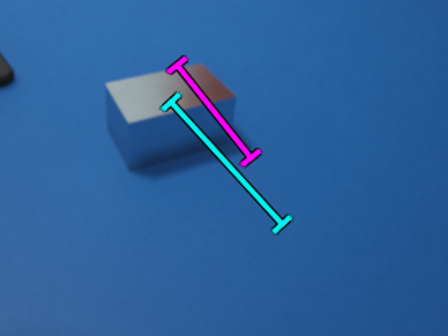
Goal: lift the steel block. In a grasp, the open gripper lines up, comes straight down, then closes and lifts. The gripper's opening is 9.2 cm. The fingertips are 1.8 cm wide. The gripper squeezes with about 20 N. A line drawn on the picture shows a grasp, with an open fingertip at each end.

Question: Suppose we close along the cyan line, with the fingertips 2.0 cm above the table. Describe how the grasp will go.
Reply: A finger hits the steel block on the way in.
